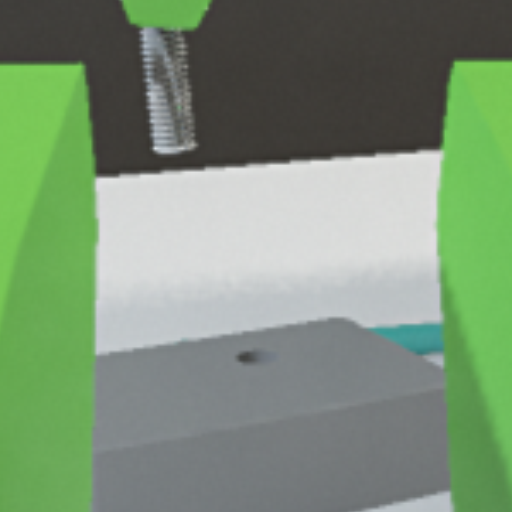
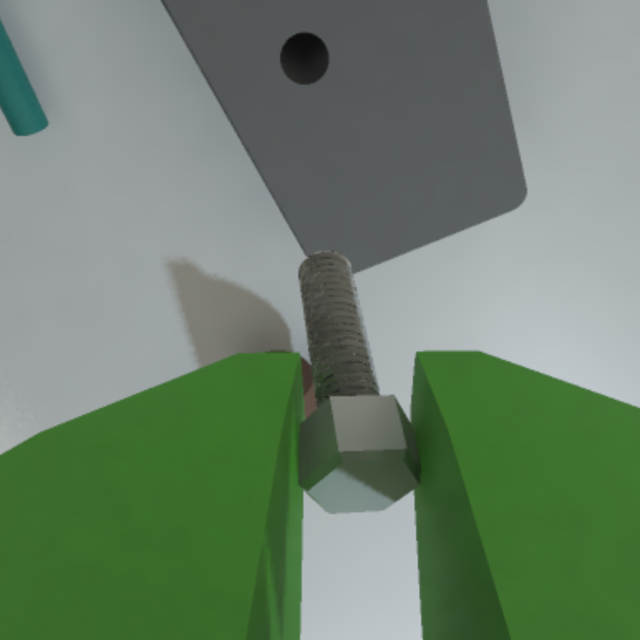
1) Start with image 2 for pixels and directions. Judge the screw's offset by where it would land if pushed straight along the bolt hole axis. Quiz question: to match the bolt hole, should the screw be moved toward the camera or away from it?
Toward it
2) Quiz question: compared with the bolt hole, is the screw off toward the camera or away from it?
Away from it
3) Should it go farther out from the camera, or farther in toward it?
Farther in toward the camera, 13.9 mm.
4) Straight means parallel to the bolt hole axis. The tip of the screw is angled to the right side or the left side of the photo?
It is angled to the left side.
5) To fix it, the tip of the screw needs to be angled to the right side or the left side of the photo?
It needs to be angled to the right side.
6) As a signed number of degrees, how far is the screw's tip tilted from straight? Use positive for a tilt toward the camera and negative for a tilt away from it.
+4.0°
